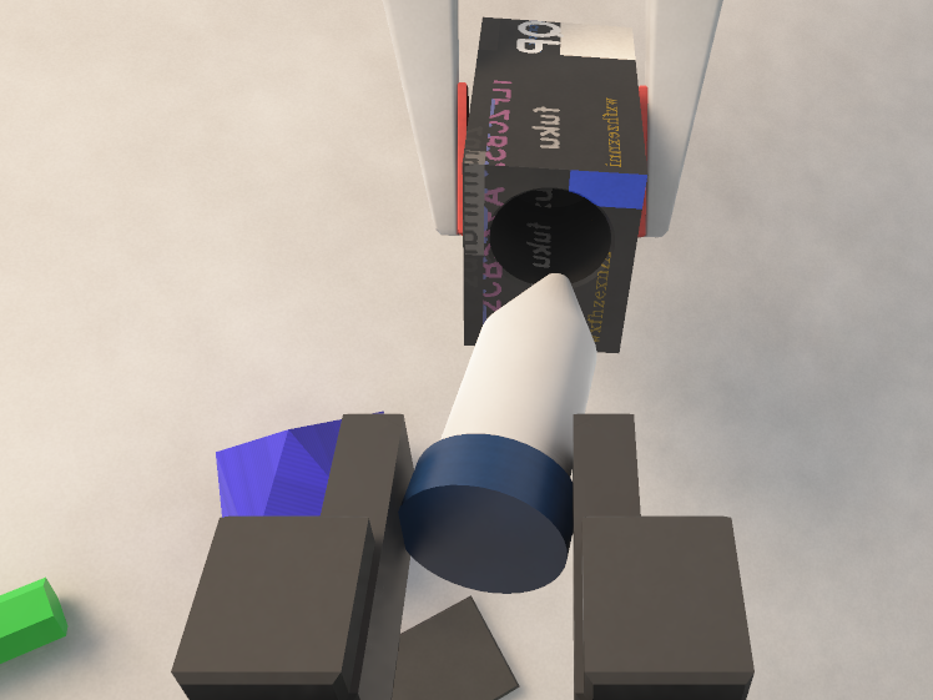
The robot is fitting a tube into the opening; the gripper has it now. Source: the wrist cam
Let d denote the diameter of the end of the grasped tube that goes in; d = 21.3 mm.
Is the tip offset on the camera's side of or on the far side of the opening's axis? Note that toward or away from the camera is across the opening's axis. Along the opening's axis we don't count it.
Far side
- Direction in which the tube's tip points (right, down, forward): [0.17, -0.68, 0.71]
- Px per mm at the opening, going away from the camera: 4.2
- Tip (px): (557, 284)
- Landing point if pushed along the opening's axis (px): (557, 271)
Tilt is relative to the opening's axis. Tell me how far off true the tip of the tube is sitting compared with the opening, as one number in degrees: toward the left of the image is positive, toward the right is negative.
-10°
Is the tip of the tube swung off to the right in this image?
Yes.
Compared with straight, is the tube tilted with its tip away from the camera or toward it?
It's tilted with its tip away from the camera.
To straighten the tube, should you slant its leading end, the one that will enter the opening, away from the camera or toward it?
toward
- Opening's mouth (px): (550, 242)
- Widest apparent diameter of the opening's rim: 122 px
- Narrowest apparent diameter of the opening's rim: 97 px
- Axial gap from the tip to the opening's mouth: 3.8 mm
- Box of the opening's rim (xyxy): [489, 191, 611, 288]
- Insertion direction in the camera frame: [0.00, -0.72, 0.69]
